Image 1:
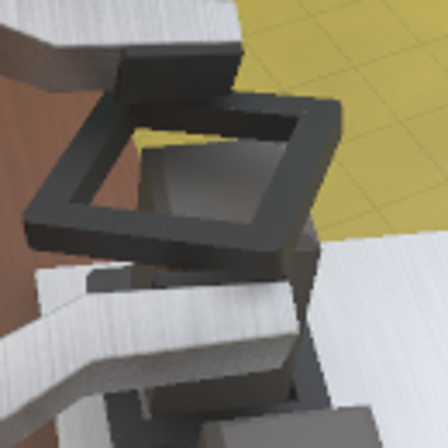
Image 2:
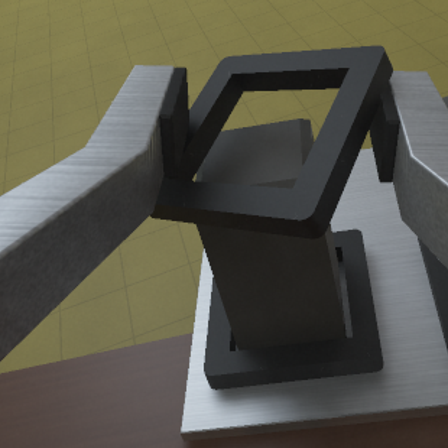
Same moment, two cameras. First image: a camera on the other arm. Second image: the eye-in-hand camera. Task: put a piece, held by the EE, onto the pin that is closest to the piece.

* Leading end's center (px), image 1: x=191, y=187
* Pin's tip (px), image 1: x=230, y=188
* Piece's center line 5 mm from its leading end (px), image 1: x=187, y=158
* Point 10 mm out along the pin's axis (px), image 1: x=237, y=143
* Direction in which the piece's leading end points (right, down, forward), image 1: [0.11, 0.83, 0.55]
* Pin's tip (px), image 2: x=252, y=153
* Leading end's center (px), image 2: x=270, y=142
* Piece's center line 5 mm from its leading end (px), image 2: x=258, y=123
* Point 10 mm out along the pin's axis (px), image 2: x=241, y=111
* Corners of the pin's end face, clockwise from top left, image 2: x=208, y=133, x=299, y=118, x=303, y=177, x=199, y=192
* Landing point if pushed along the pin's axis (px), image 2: x=278, y=173
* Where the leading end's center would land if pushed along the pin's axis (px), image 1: x=187, y=218
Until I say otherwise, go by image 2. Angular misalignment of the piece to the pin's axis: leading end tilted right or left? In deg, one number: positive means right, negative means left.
16
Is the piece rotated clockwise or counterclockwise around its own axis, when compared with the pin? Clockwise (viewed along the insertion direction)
Clockwise
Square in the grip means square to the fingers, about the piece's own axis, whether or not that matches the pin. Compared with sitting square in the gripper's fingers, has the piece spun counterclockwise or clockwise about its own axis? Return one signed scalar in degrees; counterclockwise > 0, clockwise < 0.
-24
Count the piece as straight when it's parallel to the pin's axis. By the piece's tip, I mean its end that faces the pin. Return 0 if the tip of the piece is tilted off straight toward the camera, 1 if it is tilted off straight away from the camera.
1
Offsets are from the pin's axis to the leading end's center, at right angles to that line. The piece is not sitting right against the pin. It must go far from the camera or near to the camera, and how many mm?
Far from the camera, by 8.4 mm.
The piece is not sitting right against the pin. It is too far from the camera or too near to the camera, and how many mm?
Too near to the camera, by 8.4 mm.
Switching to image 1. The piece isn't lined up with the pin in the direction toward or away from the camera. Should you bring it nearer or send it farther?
Farther
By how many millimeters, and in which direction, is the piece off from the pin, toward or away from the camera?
7.1 mm toward the camera
